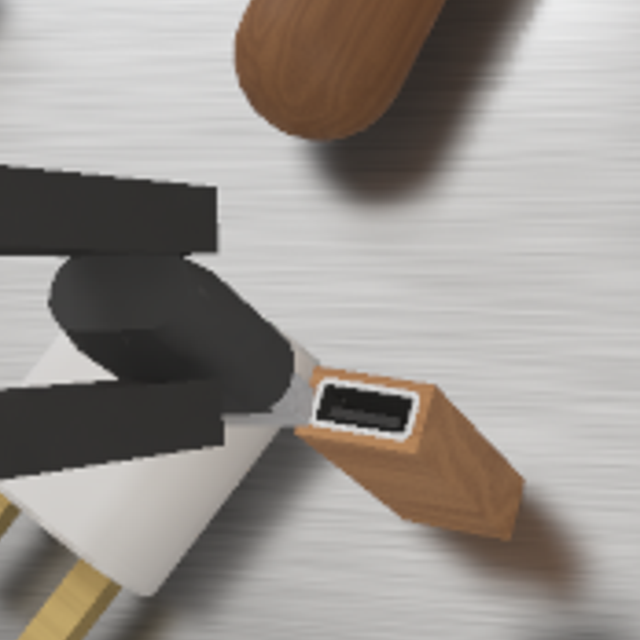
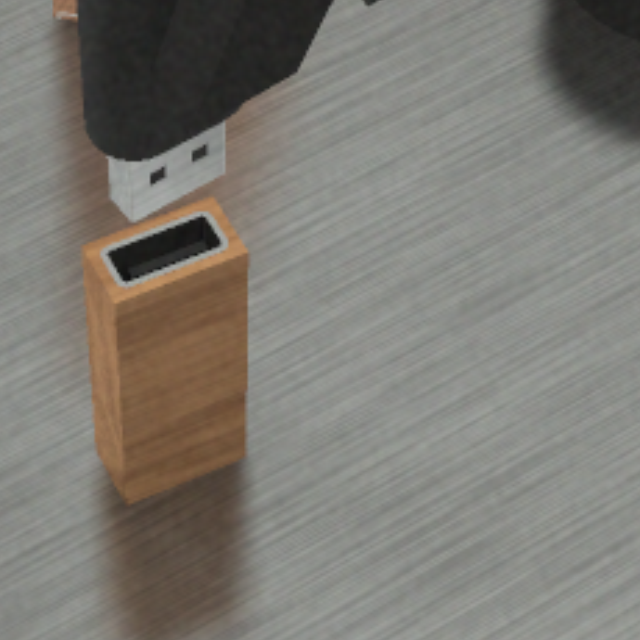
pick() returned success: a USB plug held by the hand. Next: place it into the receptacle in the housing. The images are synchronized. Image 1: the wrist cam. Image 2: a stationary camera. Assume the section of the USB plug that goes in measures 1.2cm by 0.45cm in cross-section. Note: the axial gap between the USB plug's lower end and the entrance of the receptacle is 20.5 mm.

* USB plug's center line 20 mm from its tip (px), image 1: (190, 347)
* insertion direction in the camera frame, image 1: [0.26, 0.37, 0.89]
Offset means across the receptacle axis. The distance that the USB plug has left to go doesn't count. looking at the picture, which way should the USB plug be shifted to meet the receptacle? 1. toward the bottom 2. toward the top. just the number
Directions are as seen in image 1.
2
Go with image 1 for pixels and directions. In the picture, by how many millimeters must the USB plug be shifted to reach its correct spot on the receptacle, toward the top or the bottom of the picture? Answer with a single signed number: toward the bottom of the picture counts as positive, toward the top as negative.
-6.3 mm
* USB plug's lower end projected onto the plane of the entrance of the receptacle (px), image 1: (329, 459)
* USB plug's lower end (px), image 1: (265, 407)
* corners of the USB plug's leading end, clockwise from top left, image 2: (108, 197), (202, 147), (226, 173), (132, 224)
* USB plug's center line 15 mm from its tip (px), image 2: (165, 90)
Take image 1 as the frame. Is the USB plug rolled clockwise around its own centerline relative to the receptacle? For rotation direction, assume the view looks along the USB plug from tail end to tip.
no
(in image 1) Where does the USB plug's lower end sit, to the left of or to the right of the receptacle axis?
left
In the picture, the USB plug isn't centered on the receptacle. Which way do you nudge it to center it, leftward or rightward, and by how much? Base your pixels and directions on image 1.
Rightward, 4.3 mm
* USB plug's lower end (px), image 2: (167, 185)
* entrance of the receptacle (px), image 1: (364, 408)
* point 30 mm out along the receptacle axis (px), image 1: (270, 323)
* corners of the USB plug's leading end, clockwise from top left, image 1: (220, 389), (316, 389), (311, 426), (214, 426)
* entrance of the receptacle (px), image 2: (164, 249)
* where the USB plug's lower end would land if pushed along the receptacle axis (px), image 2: (171, 302)
